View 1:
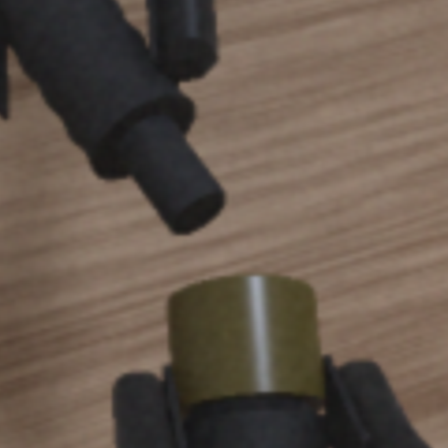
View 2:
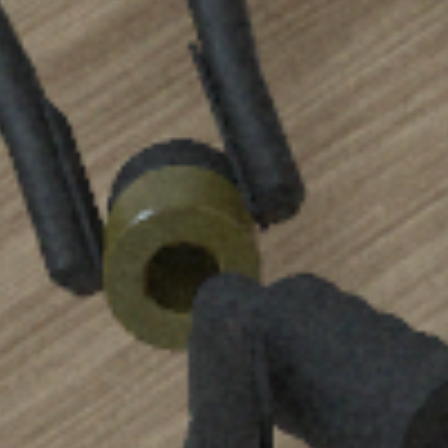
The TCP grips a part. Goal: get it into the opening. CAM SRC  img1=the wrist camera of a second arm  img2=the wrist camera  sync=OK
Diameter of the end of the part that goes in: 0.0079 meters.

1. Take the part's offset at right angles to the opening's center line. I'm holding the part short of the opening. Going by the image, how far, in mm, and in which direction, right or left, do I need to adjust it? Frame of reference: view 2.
3.9 mm, left

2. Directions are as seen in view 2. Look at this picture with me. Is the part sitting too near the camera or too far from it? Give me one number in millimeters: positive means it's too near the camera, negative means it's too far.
+0.8 mm

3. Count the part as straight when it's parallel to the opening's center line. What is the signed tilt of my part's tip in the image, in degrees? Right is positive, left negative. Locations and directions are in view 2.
-30°
